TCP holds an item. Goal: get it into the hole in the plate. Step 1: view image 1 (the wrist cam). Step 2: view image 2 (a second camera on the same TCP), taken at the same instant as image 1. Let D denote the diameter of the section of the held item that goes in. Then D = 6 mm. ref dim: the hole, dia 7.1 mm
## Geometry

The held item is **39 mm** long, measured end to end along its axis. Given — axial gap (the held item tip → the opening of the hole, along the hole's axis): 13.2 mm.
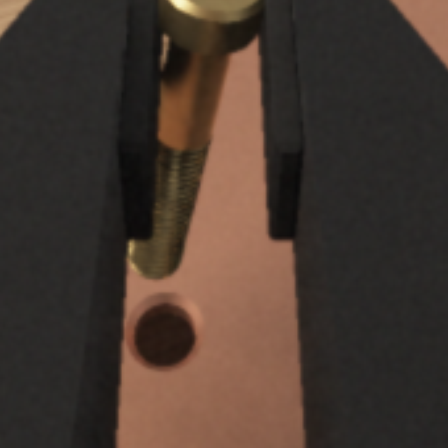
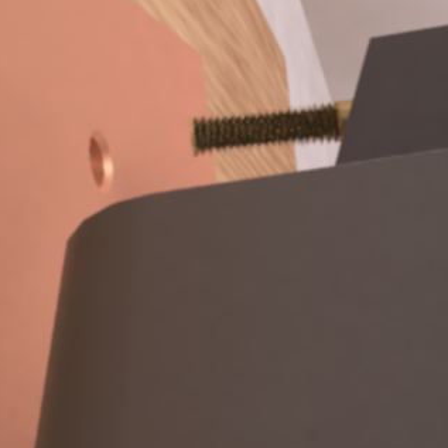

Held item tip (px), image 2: [191, 136]
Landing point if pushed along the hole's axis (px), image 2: [100, 150]

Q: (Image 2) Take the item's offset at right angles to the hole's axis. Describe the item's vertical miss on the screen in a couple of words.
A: Too far up

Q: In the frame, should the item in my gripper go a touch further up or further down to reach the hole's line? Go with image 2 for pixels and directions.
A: down
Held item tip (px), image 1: [154, 255]
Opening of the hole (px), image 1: [164, 330]
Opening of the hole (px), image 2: [101, 161]
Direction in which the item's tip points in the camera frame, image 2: [-0.99, 0.10, -0.03]
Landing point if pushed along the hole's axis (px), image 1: [158, 318]
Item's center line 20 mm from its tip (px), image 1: [182, 128]

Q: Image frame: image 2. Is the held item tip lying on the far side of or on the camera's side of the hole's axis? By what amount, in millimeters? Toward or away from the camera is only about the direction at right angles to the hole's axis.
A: 0.3 mm to the far side

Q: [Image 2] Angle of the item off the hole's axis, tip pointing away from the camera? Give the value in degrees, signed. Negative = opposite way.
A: -10
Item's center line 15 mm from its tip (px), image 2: [300, 125]
